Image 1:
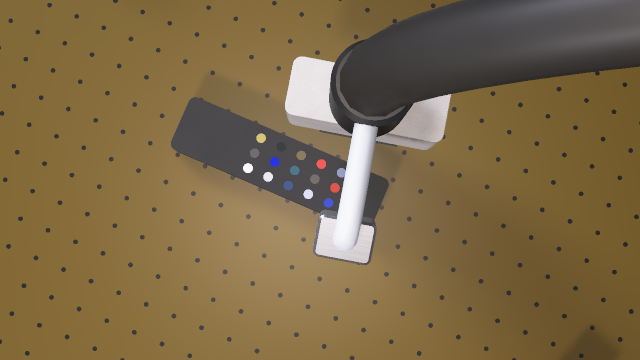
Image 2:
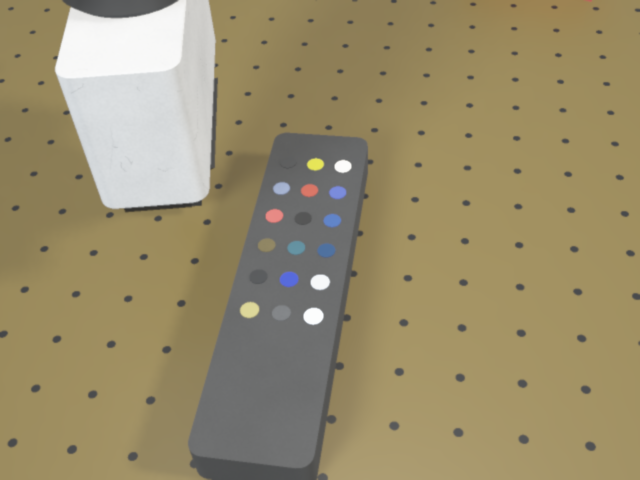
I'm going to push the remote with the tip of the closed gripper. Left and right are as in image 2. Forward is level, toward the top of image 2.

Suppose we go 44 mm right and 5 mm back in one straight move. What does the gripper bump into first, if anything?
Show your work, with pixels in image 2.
Path of the gripper's tip: [186, 202] to [287, 207]
Height above the table: 7 mm to 7 mm
After 25 mm, a finger hits the remote at [259, 198].
Answer: The remote
